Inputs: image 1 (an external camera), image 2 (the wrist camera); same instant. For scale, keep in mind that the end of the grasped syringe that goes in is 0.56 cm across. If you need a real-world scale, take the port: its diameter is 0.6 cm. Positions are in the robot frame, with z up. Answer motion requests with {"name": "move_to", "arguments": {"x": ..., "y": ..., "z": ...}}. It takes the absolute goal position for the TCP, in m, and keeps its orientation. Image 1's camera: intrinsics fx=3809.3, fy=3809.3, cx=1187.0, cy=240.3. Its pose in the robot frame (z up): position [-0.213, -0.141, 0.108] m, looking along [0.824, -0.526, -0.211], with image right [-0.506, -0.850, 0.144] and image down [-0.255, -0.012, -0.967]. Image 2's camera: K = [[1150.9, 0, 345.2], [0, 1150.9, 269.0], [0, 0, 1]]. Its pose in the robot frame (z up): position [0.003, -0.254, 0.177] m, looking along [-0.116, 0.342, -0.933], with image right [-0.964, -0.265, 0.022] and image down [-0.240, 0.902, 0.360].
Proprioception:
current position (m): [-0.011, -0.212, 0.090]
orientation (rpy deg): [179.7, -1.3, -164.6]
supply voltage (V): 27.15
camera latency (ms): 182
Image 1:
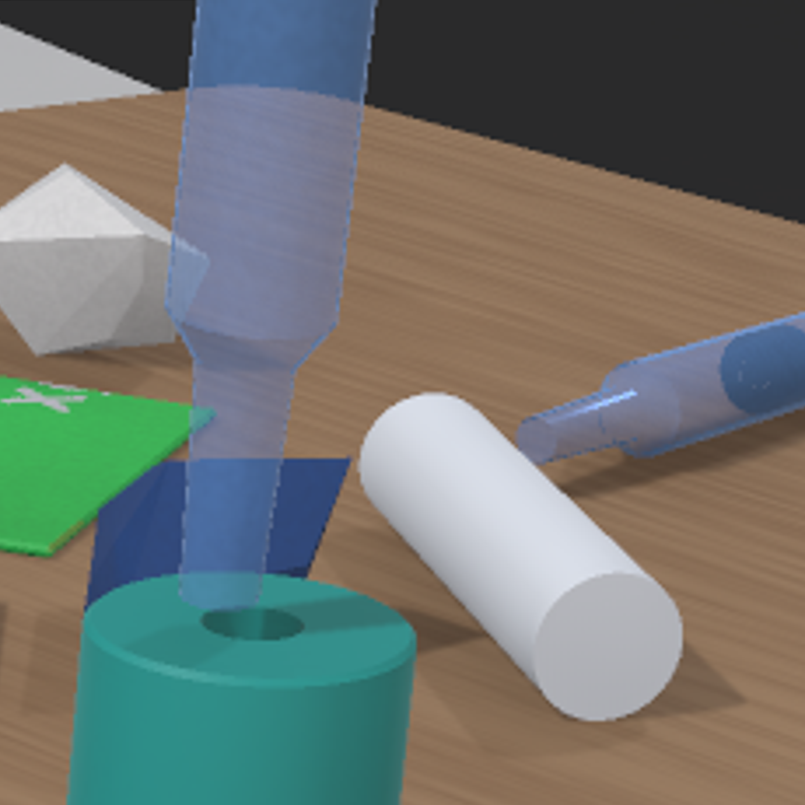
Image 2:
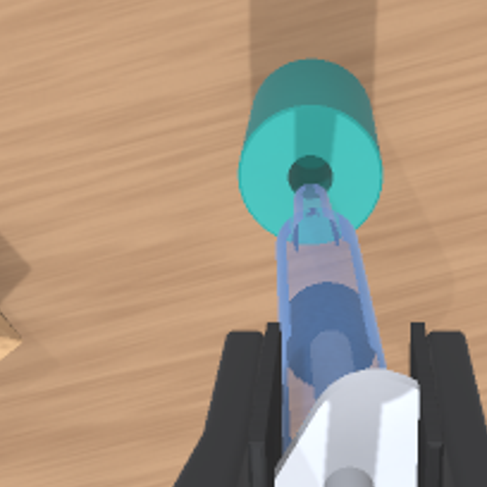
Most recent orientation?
[179.7, -1.3, -164.6]
